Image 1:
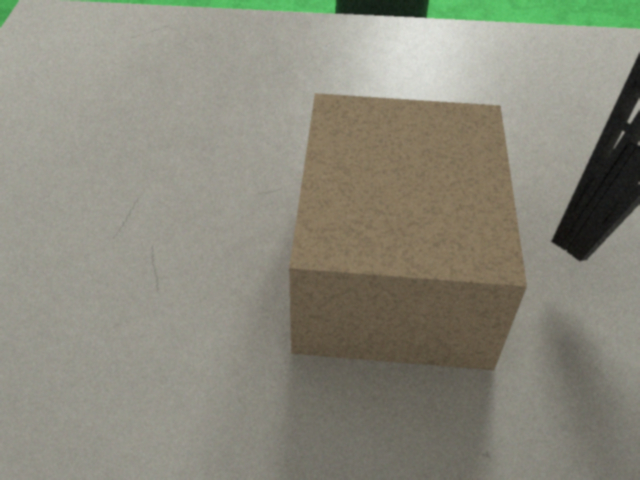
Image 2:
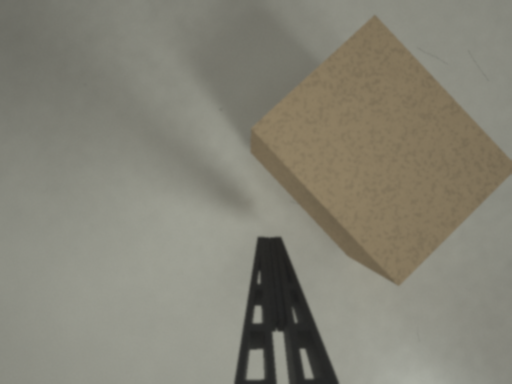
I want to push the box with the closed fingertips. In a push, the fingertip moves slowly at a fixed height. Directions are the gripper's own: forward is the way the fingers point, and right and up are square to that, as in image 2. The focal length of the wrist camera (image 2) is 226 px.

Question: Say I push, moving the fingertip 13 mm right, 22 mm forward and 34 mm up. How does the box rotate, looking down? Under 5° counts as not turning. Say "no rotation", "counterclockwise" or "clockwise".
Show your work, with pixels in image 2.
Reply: The push goes from (269, 242) to (295, 158).
In image 2, it goes mostly up.
The center of mass is at (358, 158). Projected to the push's height, it's at (351, 161).
The push's line passes left of the center of mass.
Pushing up, left of the center of mass, turns it clockwise.
Answer: clockwise
